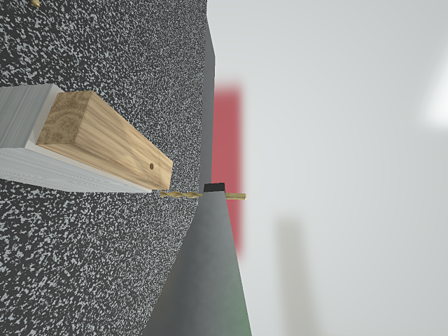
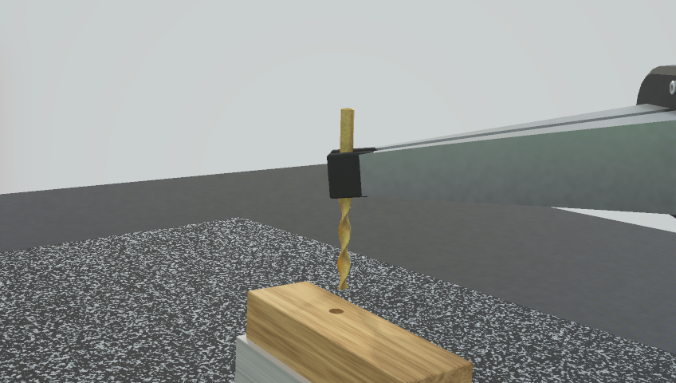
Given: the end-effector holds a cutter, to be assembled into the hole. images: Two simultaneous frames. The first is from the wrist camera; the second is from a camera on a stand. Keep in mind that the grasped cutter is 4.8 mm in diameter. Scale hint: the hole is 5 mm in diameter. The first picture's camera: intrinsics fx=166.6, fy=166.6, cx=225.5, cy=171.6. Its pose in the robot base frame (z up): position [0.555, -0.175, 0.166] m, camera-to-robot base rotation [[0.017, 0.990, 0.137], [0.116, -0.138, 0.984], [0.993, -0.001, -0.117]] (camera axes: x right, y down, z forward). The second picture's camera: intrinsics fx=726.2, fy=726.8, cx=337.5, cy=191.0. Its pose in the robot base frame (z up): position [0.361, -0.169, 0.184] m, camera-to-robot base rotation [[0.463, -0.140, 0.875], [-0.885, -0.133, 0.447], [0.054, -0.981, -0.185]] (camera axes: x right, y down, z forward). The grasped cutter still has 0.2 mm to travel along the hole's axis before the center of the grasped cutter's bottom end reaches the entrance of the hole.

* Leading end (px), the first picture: (160, 193)
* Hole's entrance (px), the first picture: (151, 166)
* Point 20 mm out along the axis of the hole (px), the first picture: (179, 166)
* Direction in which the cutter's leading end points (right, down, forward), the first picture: [-1.00, -0.02, 0.06]
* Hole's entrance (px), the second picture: (336, 311)
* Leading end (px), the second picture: (343, 288)
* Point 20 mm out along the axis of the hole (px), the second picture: (339, 253)
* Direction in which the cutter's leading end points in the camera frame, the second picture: [-0.02, 0.99, 0.13]
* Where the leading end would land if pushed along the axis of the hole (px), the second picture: (343, 288)
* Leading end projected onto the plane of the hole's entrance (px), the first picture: (160, 193)
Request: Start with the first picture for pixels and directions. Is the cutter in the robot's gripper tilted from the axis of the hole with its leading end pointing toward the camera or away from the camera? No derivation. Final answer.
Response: Toward
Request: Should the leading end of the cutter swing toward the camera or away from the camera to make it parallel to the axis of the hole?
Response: Away
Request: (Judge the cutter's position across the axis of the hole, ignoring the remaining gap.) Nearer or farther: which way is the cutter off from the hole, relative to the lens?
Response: Farther
